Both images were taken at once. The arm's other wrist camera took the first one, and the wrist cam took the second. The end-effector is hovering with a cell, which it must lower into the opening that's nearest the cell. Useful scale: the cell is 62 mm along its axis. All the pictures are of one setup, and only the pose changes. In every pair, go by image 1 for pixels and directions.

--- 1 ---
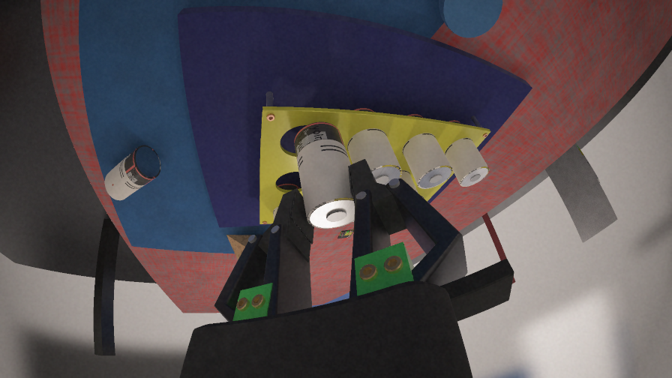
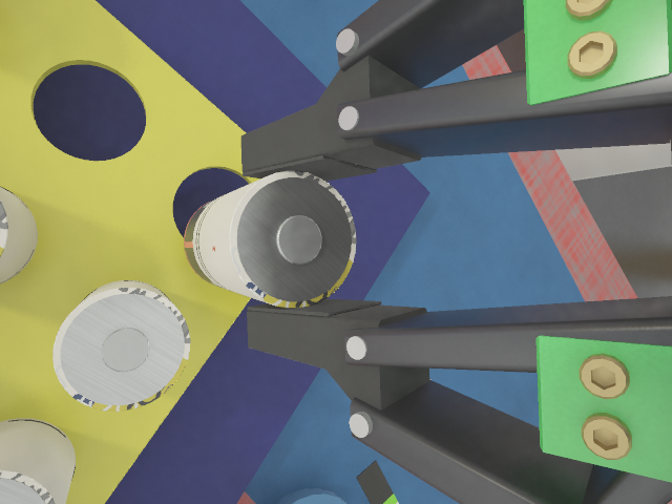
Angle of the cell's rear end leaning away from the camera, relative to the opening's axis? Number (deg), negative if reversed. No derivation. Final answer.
-3
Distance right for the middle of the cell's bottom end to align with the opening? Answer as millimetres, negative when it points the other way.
-10.8

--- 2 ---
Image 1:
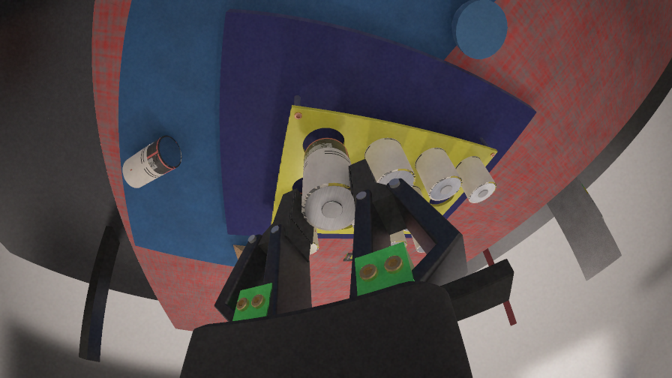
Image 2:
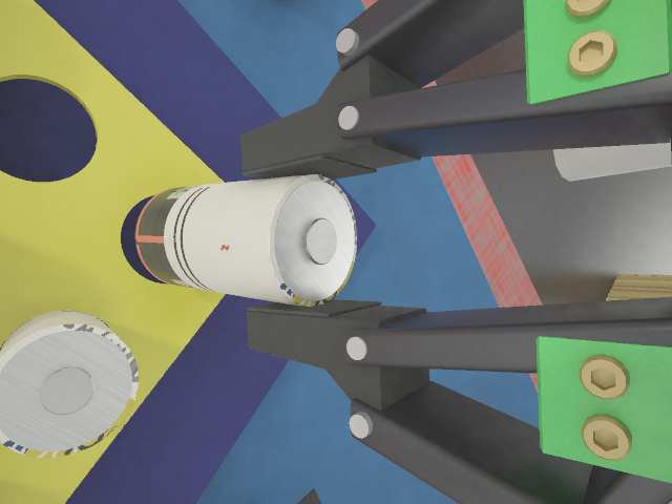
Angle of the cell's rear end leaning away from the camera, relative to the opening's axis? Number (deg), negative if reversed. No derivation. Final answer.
-17
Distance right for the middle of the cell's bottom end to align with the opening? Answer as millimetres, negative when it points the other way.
0.0

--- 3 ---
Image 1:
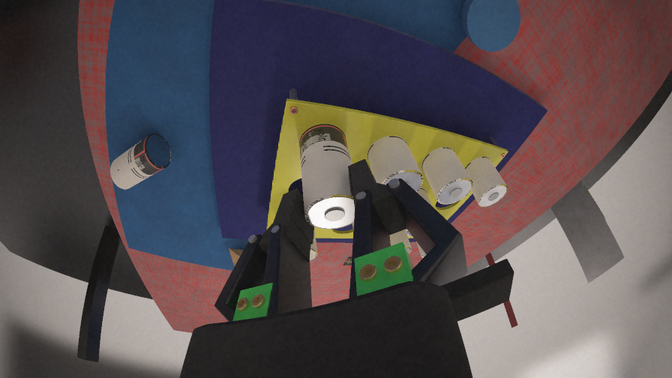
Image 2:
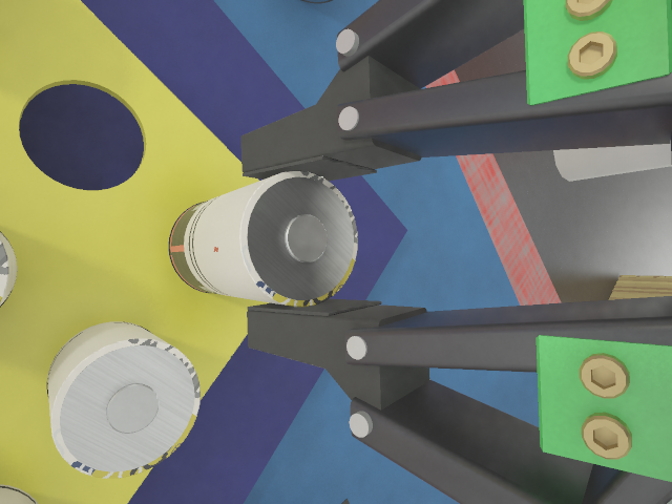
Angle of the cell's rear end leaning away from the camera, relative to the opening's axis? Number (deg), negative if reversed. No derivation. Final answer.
0
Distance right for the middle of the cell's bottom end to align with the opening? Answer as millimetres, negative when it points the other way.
0.0

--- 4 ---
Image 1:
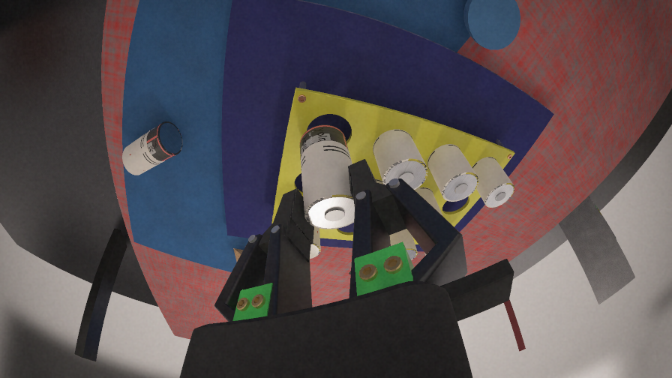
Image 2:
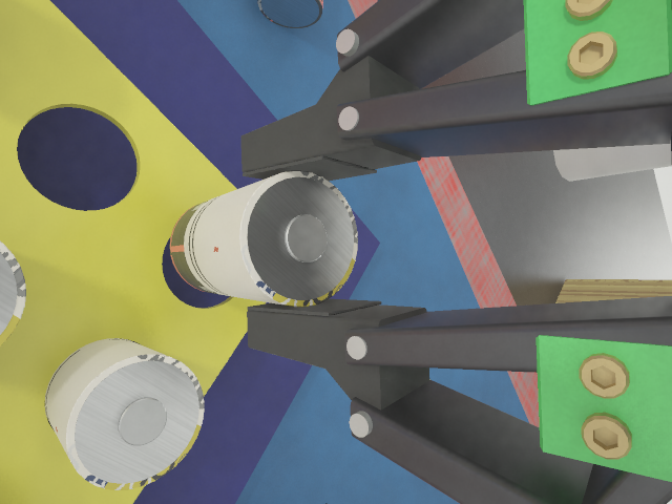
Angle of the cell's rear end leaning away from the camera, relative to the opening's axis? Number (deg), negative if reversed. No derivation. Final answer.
5
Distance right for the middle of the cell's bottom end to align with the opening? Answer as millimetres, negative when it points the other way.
5.3

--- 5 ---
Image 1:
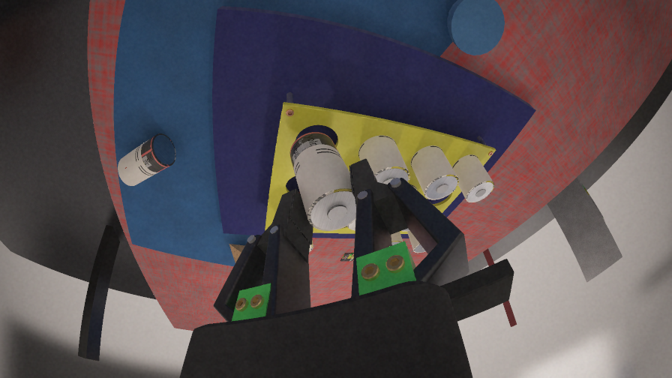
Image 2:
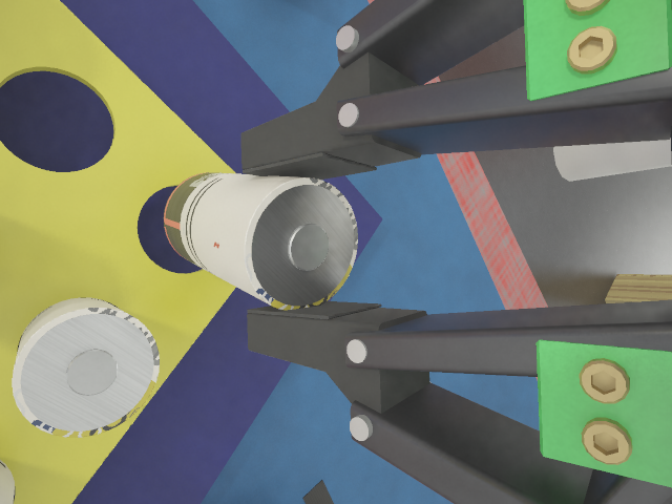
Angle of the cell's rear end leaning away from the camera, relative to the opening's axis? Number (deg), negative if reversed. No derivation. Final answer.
-7
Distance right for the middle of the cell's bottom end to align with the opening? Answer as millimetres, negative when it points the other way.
4.2

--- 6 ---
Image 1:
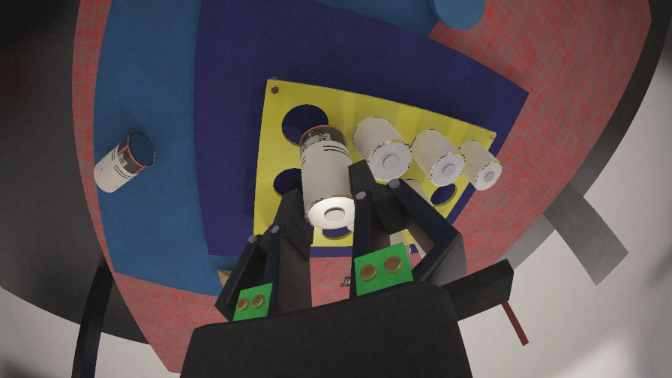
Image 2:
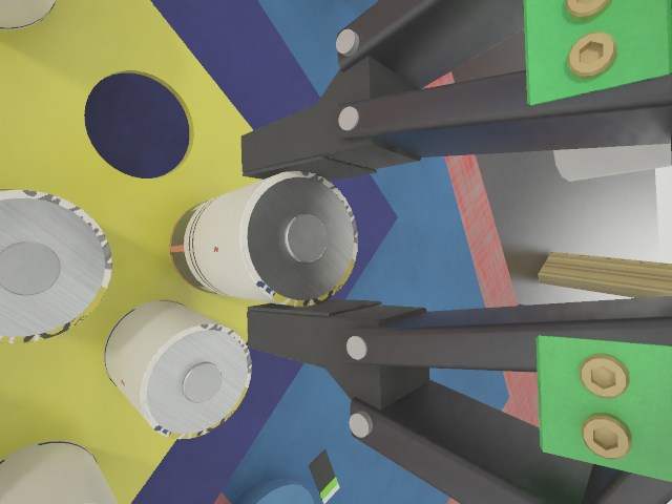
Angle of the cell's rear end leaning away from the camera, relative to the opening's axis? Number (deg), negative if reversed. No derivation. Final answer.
9
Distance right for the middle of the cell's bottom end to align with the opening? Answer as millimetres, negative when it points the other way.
-8.3
